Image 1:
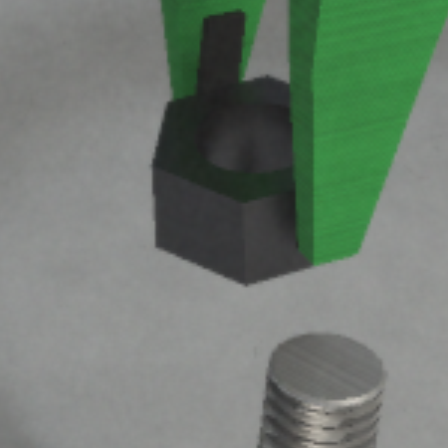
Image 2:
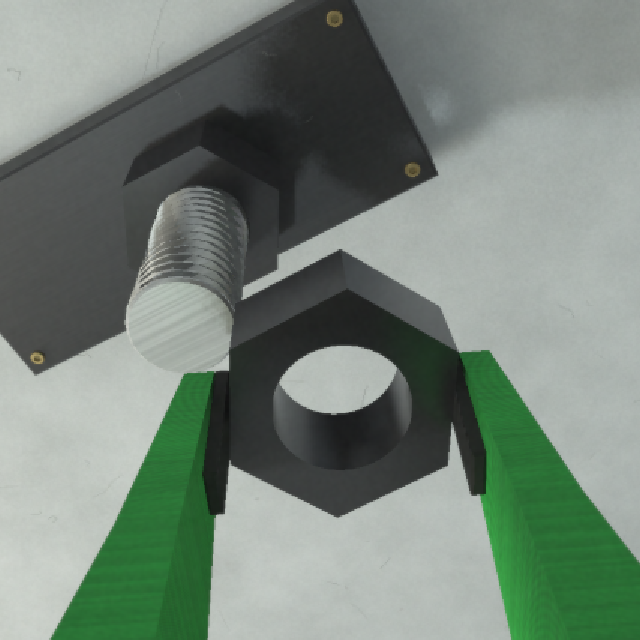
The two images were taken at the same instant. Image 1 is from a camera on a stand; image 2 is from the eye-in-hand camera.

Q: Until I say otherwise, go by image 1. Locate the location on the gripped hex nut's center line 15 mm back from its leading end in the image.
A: (256, 159)

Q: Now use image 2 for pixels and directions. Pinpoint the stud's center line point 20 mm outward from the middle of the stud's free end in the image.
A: (170, 384)

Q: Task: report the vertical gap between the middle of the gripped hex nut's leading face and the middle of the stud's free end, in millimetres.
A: 15 mm

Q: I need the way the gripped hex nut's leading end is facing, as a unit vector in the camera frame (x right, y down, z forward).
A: [-0.04, -0.38, 0.93]

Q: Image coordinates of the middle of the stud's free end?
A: (181, 328)

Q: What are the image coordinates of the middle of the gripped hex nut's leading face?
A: (335, 358)

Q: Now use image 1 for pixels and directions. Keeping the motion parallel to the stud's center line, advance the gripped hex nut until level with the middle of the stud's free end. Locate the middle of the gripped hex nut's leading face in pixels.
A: (250, 279)

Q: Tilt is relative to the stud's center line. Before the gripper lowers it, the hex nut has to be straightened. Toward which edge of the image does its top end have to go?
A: Right

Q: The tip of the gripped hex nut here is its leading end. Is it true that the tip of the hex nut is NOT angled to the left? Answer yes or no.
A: yes

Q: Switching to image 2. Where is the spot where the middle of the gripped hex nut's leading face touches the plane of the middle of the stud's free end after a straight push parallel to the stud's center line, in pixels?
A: (333, 319)

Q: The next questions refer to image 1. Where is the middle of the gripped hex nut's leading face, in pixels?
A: (257, 219)

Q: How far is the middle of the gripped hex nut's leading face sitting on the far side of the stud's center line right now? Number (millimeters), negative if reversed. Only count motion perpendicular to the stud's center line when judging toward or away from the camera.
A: 26

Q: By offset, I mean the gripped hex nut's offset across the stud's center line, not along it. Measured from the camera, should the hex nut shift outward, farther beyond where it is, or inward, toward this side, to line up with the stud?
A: Inward

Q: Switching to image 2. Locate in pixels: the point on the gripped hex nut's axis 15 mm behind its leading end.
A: (340, 394)

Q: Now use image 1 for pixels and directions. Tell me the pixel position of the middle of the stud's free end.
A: (327, 365)

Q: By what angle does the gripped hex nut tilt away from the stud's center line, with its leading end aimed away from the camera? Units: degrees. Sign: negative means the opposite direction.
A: 3

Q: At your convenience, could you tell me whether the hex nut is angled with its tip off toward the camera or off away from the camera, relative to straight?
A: Away

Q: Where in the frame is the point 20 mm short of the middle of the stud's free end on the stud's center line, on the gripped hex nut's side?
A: (339, 283)

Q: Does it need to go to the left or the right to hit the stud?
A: right
